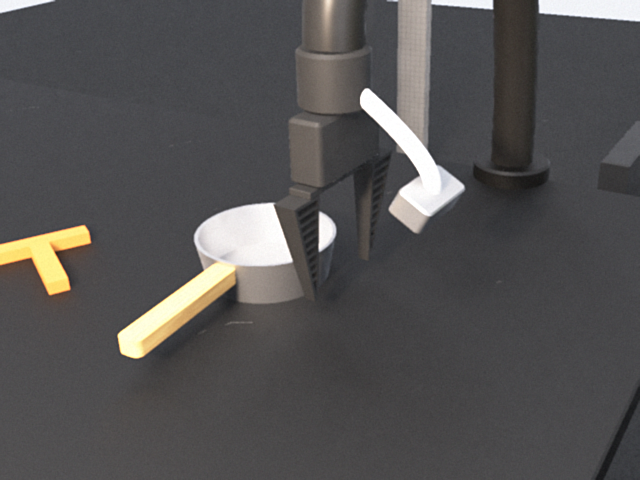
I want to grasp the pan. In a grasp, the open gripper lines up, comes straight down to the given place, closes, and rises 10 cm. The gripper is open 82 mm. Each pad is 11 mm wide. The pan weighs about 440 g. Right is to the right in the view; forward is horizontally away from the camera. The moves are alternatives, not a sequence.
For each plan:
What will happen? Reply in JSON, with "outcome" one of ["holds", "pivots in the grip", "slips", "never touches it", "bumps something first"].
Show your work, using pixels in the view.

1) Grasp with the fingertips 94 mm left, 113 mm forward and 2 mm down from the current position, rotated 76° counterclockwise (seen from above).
Open fingertips: [222, 215] and [270, 240]
Their height above the table: 19 mm
Way in: clear.
The fingers overlap it by 24 mm from their tips.
Width at the pads: 12 mm
Once gripped, the pads press on it about 20° from head-on.
Weight: about 440 g
Center of mass: [261, 262], 70 mm horizontally from the middle of where it's gripped
That's more twist than the pads can resist.
Answer: {"outcome": "pivots in the grip"}

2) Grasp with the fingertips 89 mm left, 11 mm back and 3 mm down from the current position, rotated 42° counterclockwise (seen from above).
Open fingertips: [238, 268] and [241, 314]
Their height above the table: 17 mm
Way in: clear.
The fingers overlap it by 26 mm from their tips.
Width at the pads: 16 mm
Once gripped, the pads press on it about 25° from head-on.
Weight: about 440 g
Center of mass: [261, 262], 53 mm horizontally from the middle of where it's gripped
That's more twist than the pads can resist.
Answer: {"outcome": "pivots in the grip"}
